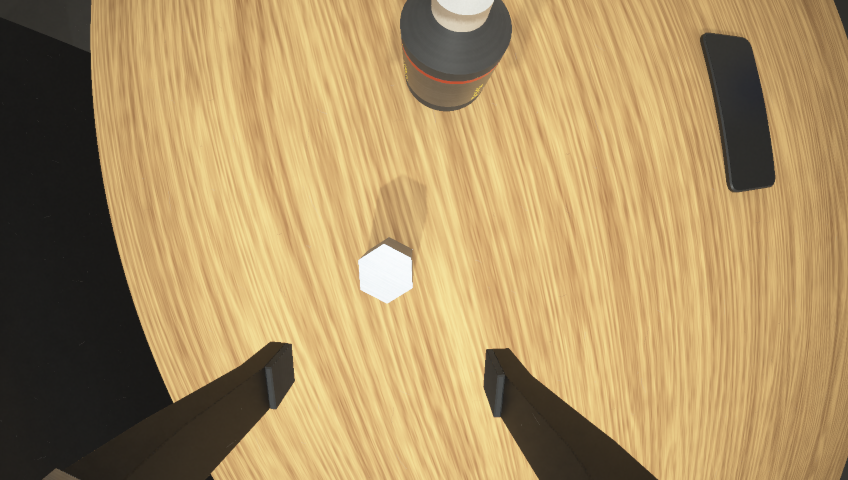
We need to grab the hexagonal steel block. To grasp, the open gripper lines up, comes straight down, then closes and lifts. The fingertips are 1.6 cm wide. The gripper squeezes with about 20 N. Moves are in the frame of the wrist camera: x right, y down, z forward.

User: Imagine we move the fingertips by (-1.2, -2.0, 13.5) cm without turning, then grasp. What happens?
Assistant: It's held firmly, and lifts cleanly.
